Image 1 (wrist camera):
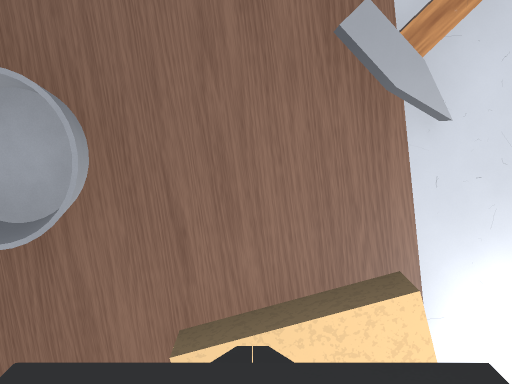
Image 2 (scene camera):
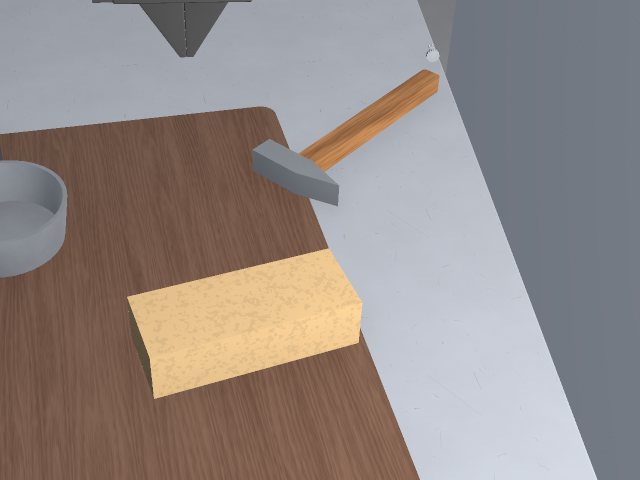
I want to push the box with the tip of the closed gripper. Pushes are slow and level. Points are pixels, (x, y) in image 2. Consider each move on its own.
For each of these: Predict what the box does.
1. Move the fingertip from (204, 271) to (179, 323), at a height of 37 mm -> It slides, and turns counterclockwise by about 25° (seen from above).
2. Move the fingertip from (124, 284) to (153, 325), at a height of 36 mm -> It slides, and turns counterclockwise by about 15° (seen from above).
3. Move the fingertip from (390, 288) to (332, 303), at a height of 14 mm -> It slides along with almost no turn.
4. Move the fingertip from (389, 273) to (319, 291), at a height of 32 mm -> It slides along with almost no turn.
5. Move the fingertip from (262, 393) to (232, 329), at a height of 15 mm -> It slides, and turns clockwise by about 15° (seen from above).
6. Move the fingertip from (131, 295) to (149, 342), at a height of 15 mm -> It slides, and turns counterclockwise by about 20° (seen from above).
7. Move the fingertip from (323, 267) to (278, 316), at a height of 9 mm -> It slides, and turns clockwise by about 15° (seen from above).
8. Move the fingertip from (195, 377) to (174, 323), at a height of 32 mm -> It slides, and turns clockwise by about 25° (seen from above).
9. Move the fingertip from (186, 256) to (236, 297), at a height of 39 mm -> It slides along with almost no turn.
